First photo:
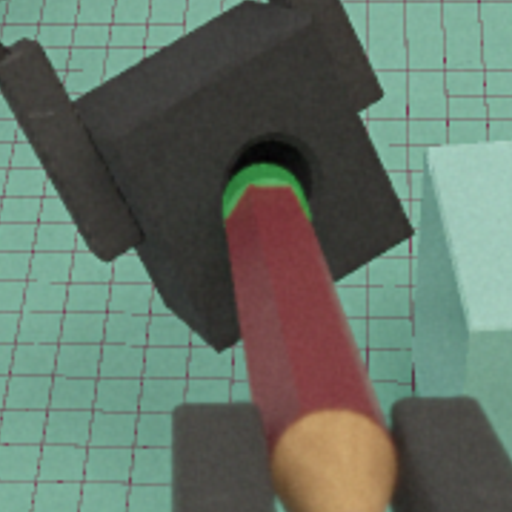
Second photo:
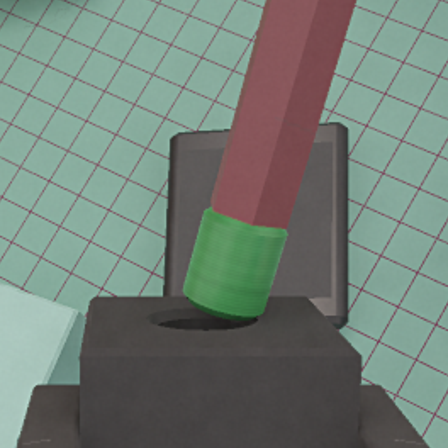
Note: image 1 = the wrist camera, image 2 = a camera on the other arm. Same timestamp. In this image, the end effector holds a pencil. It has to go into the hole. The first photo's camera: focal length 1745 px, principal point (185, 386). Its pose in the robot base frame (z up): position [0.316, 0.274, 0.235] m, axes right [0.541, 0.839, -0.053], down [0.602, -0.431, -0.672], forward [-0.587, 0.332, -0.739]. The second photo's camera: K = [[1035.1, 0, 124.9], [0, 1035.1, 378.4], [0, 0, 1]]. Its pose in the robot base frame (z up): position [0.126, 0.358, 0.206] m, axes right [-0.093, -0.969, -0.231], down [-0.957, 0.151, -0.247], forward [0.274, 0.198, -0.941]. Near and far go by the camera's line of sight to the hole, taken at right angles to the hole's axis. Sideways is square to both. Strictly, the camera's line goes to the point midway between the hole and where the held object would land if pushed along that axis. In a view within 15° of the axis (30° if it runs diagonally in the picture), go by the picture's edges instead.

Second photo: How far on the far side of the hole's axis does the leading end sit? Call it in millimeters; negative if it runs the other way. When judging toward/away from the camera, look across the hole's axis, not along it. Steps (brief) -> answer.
The second photo: leading end at (221, 307), hole at (201, 318)
The first photo: leading end at (263, 203), hole at (273, 186)
Let g be the gap along the axis, d the offset away from the second photo's camera, and s the offset to the right in the second photo
s ≈ 2.5 mm
In the second photo it looks 1.5 mm out along the axis: 0.98 g + 0.2 d = 1.5
In the first photo it looks -0.1 mm out along the axis: 0.36 g + 0.74 d - 0.57 s = -0.1
Solving: g = 1.3 mm, d = 1.2 mm
Answer: 1.2

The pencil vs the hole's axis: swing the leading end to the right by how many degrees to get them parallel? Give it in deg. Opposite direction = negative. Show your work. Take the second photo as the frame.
Leading end at (221, 307)
30 mm back along its center line: (288, 74)
If it were straight, that would be at (227, 66)
The difference has a component of 60.9 px to the right
At about 8.32 px/mm, that's 60.9 / 8.32 = 7.3 mm
Its rear end leans asin(7.3 / 30) = 14° that way, so its leading end points to the left
Answer: 14

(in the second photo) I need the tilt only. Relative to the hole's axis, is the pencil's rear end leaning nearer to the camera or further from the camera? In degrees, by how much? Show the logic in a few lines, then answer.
If it were straight, the pencil would be seen about 79° from end-on
It's seen about 74° from end-on
Its rear end leans 79 - 74 = 5° nearer to the camera, so its leading end points further from the camera
Answer: nearer, 5°
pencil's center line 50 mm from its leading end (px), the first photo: (286, 292)
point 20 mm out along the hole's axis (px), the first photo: (324, 214)
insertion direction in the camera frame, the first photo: [-0.27, -0.28, 0.92]
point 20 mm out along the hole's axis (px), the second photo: (204, 161)
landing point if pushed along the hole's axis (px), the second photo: (220, 317)
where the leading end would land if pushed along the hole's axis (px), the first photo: (260, 202)
